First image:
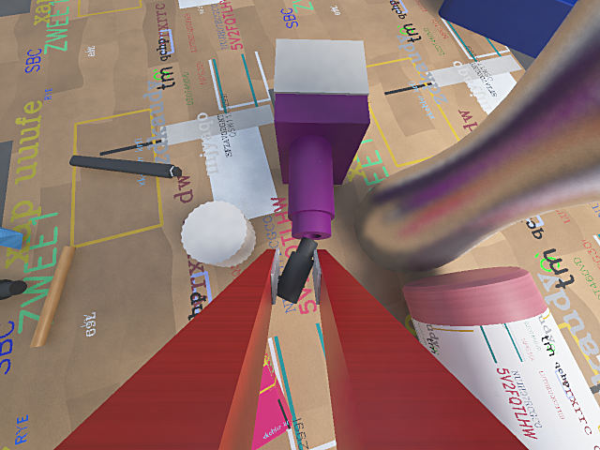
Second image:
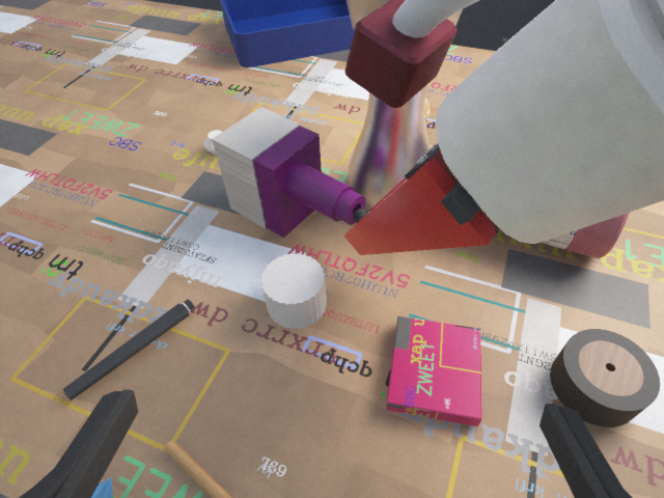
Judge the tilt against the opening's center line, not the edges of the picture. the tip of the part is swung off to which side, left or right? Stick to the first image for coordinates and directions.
right
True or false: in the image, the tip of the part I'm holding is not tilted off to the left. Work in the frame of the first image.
True
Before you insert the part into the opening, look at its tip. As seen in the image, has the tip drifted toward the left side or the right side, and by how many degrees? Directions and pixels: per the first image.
The right side, 24 degrees
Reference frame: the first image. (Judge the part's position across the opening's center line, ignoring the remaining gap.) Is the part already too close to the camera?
No
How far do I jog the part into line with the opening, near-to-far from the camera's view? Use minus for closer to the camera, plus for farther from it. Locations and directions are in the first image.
-1 mm
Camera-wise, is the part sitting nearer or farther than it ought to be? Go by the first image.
farther
